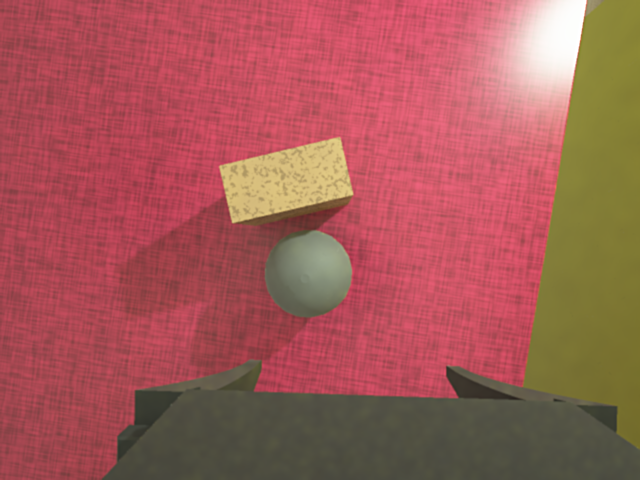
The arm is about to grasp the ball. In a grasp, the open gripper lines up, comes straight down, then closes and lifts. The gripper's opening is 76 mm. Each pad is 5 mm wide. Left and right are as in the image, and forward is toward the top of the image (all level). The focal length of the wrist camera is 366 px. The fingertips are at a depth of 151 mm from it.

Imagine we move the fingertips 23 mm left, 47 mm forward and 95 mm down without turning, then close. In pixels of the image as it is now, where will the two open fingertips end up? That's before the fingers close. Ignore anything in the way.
[255, 245] and [367, 247]

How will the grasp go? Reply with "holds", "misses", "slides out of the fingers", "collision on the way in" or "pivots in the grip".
slides out of the fingers

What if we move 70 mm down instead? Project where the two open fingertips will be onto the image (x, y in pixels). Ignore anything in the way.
[283, 324] and [409, 327]

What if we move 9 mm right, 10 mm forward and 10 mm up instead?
[279, 347] and [478, 353]

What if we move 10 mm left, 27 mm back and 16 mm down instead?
[247, 410] and [412, 416]

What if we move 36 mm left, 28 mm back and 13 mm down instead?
[189, 415] and [356, 421]

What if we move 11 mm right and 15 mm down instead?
[292, 353] and [459, 358]

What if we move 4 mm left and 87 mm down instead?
[280, 317] and [397, 321]

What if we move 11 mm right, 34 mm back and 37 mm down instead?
[296, 404] and [444, 409]

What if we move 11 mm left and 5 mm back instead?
[235, 376] and [418, 381]
